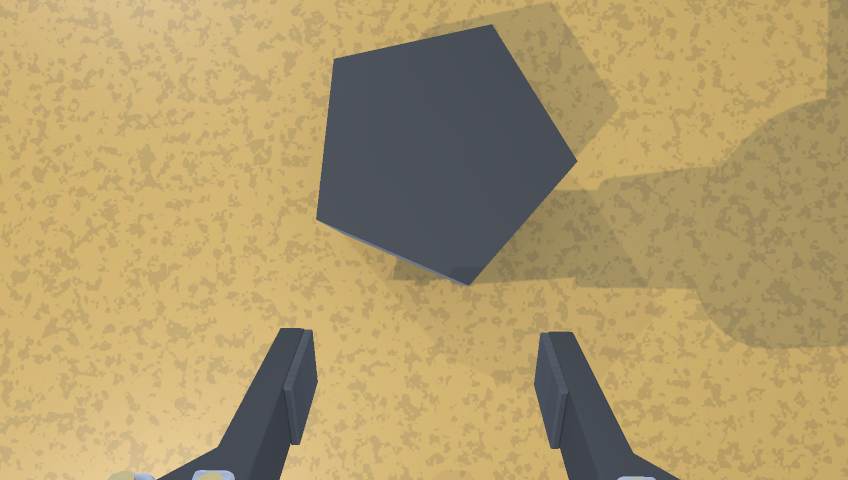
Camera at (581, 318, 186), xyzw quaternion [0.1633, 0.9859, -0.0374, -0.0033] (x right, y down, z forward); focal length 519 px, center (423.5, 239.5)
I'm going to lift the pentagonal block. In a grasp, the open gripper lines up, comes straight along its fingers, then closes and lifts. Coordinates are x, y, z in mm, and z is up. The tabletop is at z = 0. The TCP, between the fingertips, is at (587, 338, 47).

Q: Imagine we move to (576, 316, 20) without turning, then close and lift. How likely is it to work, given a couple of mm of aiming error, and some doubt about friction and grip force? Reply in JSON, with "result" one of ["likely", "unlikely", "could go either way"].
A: {"result": "unlikely"}

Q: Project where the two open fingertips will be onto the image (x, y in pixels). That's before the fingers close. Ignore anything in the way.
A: (347, 267) and (529, 269)
